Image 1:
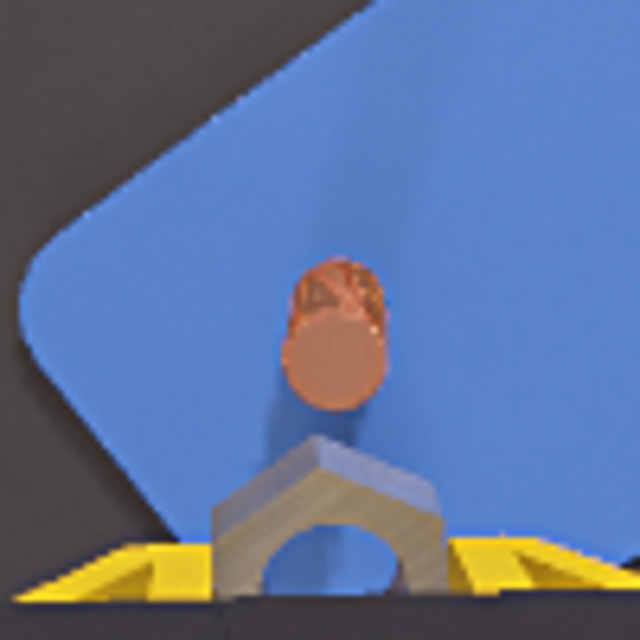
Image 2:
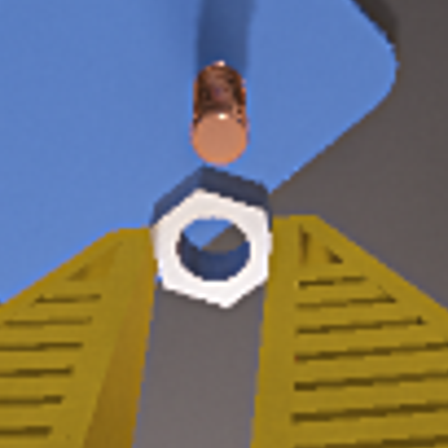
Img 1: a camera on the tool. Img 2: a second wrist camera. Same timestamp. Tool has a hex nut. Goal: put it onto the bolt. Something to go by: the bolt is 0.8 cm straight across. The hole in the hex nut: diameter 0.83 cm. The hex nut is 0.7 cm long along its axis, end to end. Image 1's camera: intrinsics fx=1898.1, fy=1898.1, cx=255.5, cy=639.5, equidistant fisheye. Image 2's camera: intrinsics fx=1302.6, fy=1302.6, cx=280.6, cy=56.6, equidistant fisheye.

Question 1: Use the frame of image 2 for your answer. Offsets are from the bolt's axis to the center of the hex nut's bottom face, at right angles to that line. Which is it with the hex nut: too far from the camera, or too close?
Too close to the camera, 3.5 mm.
